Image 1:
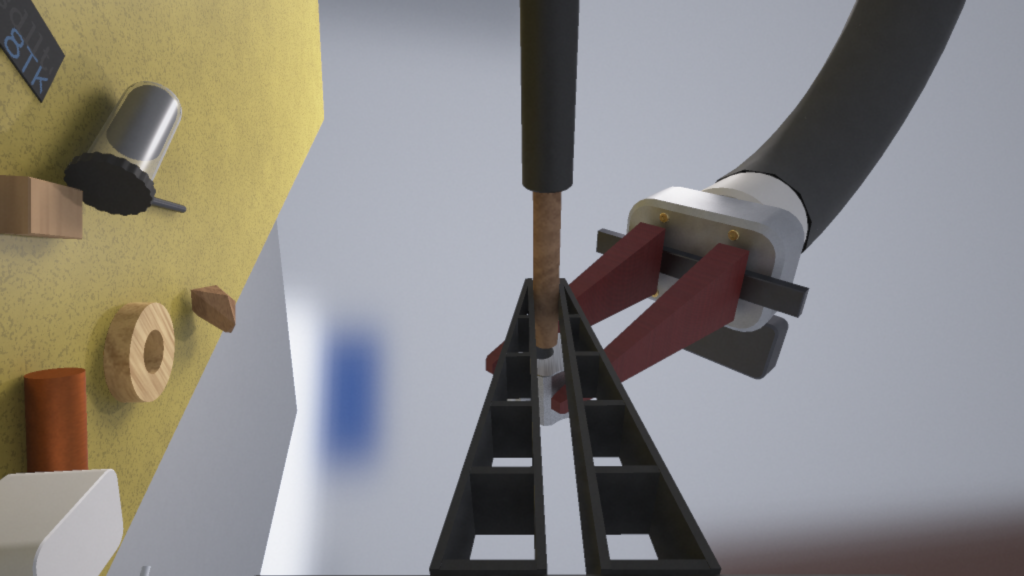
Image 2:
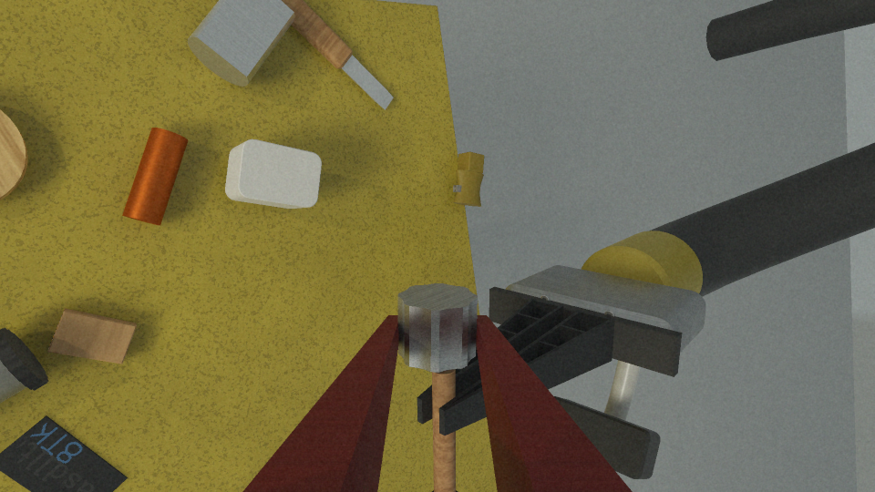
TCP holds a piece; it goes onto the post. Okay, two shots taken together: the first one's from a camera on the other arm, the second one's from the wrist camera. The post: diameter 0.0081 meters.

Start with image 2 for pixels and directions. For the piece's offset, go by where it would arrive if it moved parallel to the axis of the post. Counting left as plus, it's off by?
2.2 mm

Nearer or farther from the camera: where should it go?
farther

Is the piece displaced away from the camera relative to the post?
No
